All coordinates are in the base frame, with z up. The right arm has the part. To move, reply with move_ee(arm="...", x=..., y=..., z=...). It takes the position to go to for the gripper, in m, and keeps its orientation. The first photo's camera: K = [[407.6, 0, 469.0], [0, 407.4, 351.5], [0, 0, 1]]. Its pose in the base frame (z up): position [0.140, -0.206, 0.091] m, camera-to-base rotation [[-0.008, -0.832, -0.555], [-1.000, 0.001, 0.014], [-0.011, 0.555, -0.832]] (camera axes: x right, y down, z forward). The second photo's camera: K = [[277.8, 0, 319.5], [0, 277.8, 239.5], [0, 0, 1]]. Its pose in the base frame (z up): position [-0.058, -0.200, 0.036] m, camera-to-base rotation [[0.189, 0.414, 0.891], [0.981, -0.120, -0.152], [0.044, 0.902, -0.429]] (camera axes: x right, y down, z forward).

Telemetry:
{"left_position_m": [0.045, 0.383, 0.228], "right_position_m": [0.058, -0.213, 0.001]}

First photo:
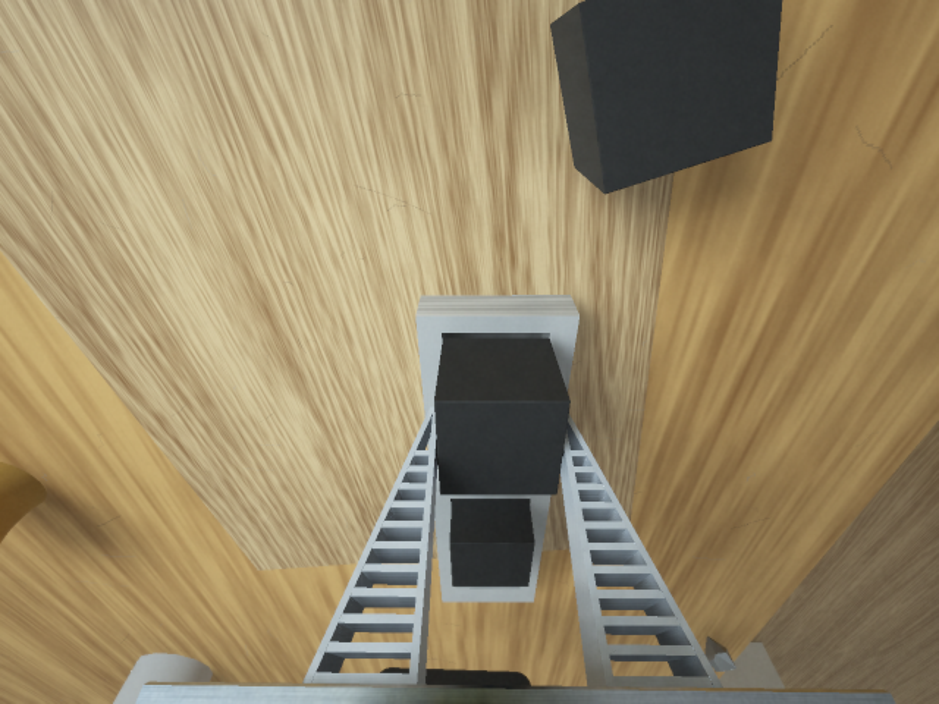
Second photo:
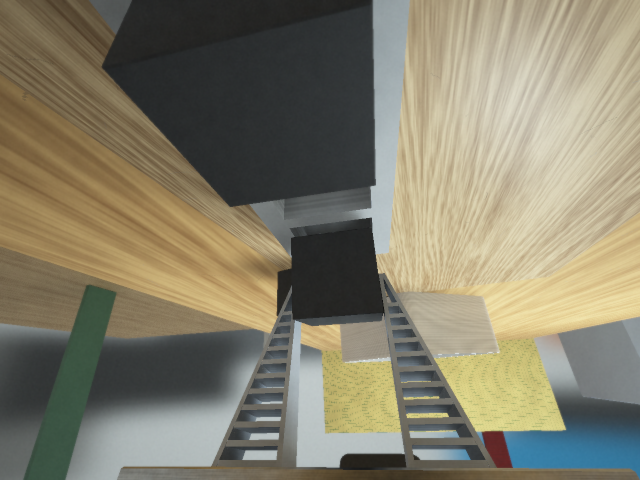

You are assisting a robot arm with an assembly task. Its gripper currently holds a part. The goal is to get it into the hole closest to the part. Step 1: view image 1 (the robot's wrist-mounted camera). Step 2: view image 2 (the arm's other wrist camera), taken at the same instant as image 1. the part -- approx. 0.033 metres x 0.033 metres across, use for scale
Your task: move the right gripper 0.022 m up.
move_ee(arm="right", x=0.058, y=-0.213, z=0.023)
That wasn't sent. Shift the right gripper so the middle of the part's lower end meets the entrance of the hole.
move_ee(arm="right", x=0.058, y=-0.213, z=-0.002)
